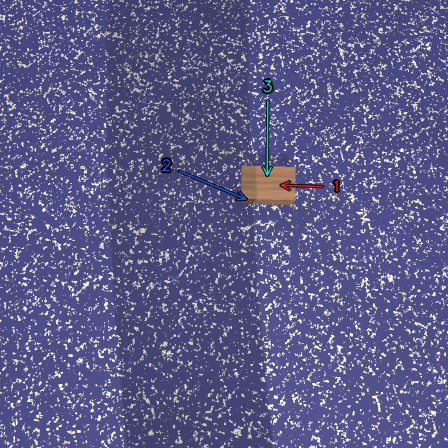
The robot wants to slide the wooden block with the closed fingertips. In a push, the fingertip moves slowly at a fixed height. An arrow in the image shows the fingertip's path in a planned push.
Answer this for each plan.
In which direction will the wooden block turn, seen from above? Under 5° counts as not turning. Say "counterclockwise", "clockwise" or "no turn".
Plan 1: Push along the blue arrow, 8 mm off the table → counterclockwise
